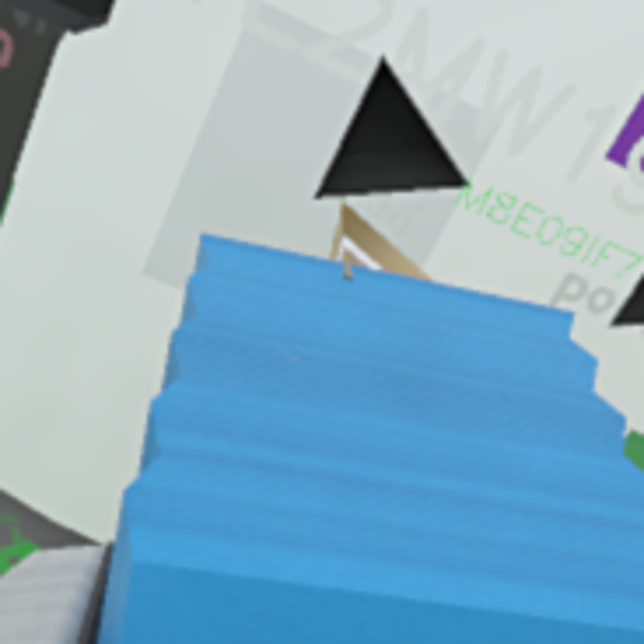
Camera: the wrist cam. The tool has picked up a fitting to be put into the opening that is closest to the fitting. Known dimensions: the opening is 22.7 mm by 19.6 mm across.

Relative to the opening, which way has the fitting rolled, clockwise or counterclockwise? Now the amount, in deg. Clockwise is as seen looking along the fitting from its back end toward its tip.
12° counterclockwise
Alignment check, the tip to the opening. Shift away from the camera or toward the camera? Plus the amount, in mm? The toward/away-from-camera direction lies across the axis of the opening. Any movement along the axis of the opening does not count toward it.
7.3 mm toward
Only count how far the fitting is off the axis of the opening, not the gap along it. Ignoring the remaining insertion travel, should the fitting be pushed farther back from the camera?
No.
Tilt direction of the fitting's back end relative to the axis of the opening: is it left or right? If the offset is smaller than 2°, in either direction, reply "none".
none
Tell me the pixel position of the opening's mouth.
[389, 148]
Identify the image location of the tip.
[368, 277]
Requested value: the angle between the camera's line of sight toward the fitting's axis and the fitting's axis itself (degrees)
25
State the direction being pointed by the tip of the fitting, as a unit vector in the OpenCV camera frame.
[-0.11, -0.47, 0.88]
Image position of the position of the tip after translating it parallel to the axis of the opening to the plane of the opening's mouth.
[363, 200]
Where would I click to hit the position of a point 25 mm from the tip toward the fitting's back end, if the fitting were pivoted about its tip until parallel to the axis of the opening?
[375, 389]
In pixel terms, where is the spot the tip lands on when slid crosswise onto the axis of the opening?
[399, 217]
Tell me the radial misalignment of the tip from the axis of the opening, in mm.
8.5
